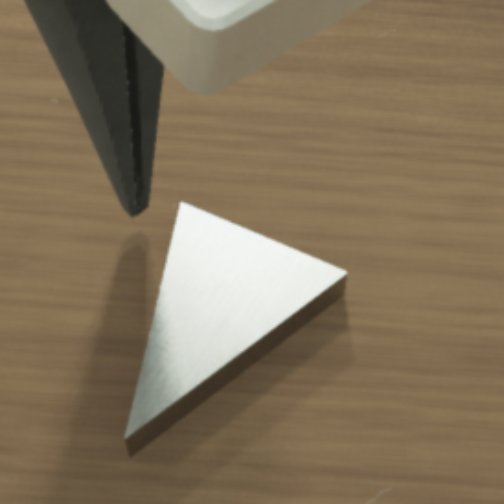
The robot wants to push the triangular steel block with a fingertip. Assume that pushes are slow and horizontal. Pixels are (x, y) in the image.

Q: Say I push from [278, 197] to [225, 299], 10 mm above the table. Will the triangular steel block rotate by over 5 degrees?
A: No
